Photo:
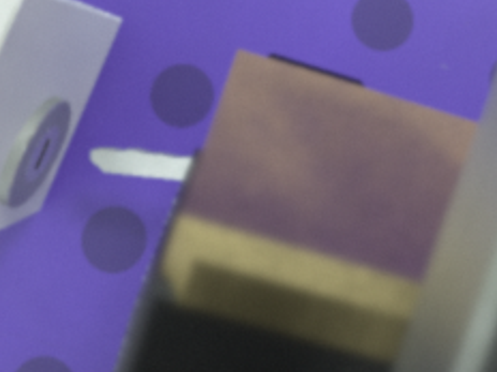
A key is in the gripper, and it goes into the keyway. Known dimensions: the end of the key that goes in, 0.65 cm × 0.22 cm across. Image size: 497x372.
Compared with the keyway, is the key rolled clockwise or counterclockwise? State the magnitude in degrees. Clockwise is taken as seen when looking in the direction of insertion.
Hard to tell from this view: probably between 6° counterclockwise and 38° counterclockwise. I'd look again from closer, or from another side.

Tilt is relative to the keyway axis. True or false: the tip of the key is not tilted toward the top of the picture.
True

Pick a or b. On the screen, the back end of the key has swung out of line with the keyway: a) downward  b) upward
b

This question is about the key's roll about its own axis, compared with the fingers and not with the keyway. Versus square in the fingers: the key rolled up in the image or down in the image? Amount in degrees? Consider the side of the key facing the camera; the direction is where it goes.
Unclear from this view: somewhere between 11° up and 21° down. A closer look or another angle would help.

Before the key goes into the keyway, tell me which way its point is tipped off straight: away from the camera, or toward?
Away

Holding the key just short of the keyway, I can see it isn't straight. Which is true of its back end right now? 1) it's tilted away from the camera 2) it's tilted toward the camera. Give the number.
2
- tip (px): (94, 154)
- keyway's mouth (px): (42, 154)
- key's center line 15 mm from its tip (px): (160, 160)
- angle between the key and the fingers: 75°
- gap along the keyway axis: 10.0 mm
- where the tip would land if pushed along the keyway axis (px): (50, 136)
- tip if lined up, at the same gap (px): (86, 171)
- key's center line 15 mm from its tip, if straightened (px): (159, 180)
